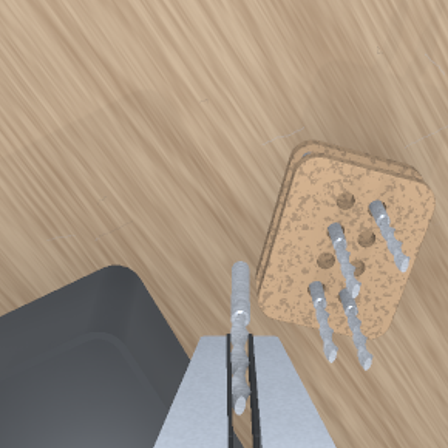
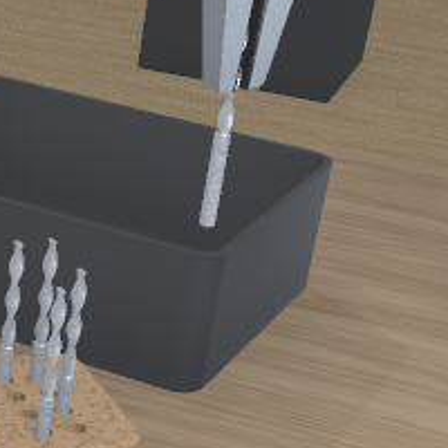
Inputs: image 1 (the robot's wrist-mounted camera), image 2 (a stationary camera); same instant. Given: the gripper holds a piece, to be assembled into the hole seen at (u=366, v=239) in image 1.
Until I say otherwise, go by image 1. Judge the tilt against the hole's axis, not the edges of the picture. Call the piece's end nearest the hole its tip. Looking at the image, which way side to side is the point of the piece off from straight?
Right
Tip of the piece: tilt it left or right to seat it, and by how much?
Left by 2°
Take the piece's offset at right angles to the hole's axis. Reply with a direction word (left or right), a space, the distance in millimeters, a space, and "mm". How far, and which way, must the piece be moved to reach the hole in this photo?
right 36.3 mm
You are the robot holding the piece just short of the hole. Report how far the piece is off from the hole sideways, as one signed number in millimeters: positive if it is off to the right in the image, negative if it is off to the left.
-36.3 mm
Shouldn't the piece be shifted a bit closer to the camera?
No
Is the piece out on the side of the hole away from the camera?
No
